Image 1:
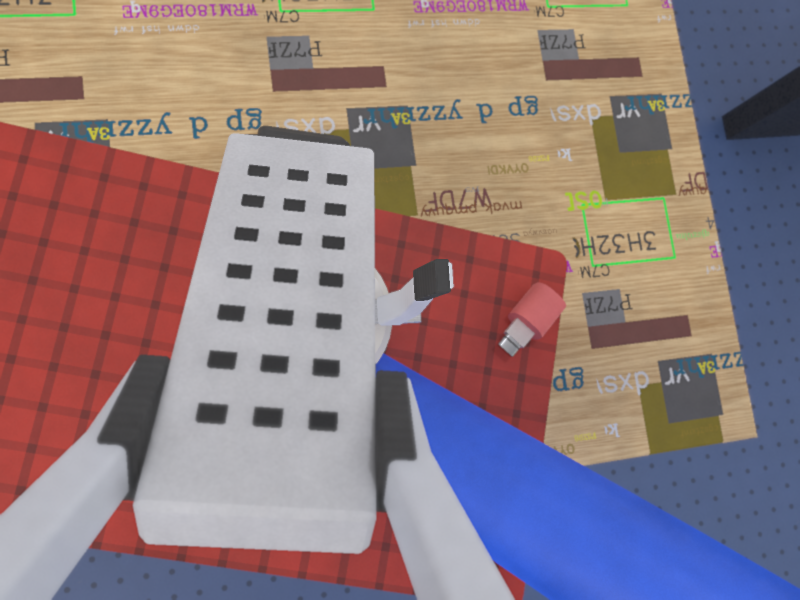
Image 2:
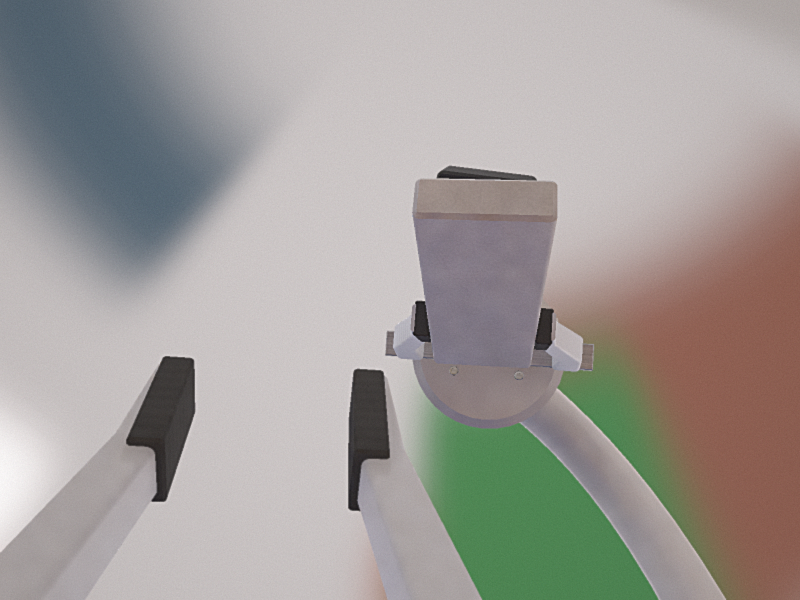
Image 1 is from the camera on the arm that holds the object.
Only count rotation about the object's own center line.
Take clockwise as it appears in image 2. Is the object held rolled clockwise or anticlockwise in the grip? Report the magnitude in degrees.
1° anticlockwise
